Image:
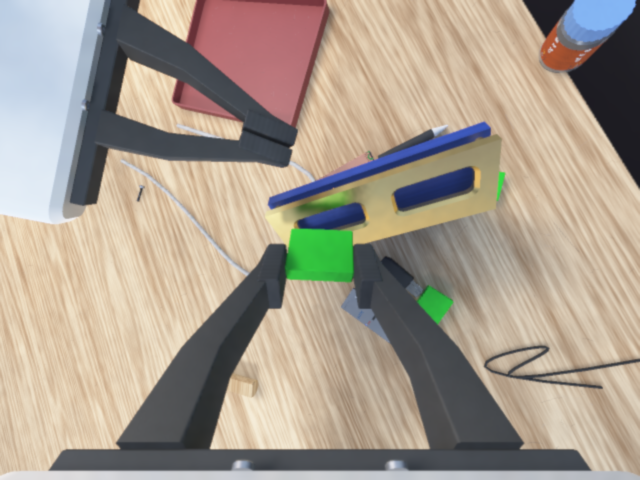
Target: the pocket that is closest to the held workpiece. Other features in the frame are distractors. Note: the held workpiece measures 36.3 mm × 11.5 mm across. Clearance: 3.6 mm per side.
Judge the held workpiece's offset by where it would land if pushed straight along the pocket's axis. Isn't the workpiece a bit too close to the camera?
Yes
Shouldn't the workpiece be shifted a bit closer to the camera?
No
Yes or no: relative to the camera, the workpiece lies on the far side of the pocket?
No
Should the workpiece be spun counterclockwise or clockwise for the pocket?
Counterclockwise
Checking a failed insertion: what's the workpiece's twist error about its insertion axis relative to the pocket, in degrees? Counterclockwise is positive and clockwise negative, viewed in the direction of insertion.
-23°
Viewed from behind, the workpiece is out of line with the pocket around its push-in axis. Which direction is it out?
Clockwise
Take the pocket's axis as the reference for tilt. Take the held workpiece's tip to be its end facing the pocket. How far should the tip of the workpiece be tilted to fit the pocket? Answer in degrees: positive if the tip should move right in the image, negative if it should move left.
-3°
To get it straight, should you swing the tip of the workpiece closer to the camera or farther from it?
farther
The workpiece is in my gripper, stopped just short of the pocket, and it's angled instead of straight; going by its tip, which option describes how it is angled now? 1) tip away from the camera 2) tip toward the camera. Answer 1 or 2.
2
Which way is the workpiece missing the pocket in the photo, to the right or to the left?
It's missing it to the left.
